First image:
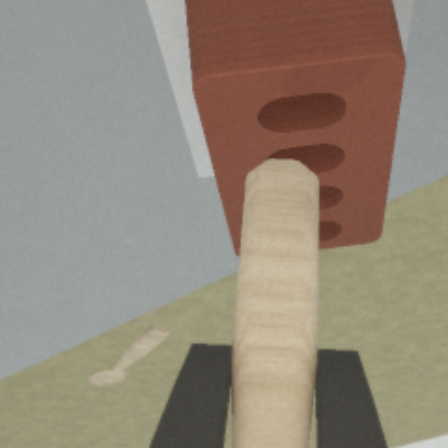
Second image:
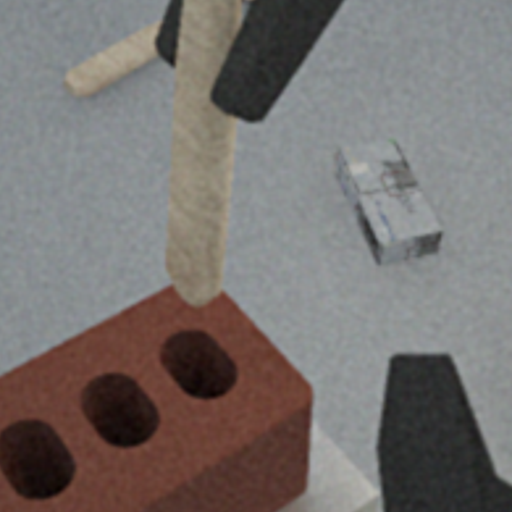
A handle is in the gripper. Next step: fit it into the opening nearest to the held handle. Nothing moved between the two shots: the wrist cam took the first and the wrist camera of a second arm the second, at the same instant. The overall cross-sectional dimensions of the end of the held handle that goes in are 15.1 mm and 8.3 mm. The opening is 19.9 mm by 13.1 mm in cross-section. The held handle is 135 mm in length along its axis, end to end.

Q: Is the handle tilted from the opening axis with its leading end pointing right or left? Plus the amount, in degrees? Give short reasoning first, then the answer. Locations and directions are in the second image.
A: Leading end at (192, 292)
50 mm back along its center line: (208, 67)
If it were straight, that would be at (175, 103)
The difference has a component of 36.2 px right
At about 5.77 px/mm, that's 36.2 / 5.77 = 6.3 mm
Its tail end leans asin(6.3 / 50) = 7° that way, so its leading end points left
Answer: 7° left
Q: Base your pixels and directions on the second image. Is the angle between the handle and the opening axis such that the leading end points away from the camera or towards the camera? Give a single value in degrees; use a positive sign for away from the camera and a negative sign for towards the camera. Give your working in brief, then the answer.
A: If it were straight, the handle would be seen about 40° from end-on
It's seen about 53° from end-on
Its tail end leans 53 - 40 = 13° away from the camera, so its leading end points towards the camera
Answer: -13
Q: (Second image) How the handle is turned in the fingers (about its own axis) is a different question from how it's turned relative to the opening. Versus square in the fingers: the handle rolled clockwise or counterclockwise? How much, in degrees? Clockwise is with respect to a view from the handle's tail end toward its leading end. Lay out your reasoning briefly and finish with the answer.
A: Across its leading end, its midline runs from (181, 295) to (202, 290)
Square in the fingers, that would run from (181, 295) to (202, 290)
So it's rolled about 0°
Answer: 0°
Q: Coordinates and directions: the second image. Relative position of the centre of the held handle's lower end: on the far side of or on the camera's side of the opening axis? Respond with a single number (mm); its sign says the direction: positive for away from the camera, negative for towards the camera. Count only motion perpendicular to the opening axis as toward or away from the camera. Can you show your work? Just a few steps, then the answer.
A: The second image: leading end at (192, 292), opening at (198, 363)
The first image: leading end at (283, 168), opening at (302, 113)
Let g be the gap along the axis, d the offset away from the second image's camera, and s the offset to the right in the second image
s ≈ 0.0 mm
In the second image it looks 14.5 mm out along the axis: 0.59 g + 0.81 d = 14.5
In the first image it looks 10.4 mm out along the axis: 0.82 g - 0.32 d - 0.49 s = 10.4
Solving: g = 15.3 mm, d = 6.7 mm
Answer: 6.7
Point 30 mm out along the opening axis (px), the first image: (320, 233)
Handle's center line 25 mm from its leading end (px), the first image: (278, 263)
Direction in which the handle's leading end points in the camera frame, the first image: [0.02, -0.82, 0.57]
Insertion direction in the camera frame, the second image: [-0.01, 0.65, 0.76]
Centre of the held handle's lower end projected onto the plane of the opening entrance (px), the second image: (196, 338)
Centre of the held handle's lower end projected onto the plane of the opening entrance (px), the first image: (275, 107)
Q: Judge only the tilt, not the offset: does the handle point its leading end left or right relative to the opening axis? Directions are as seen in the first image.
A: Right
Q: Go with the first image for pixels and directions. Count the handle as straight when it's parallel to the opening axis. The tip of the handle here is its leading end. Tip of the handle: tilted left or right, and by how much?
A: Right by 7°
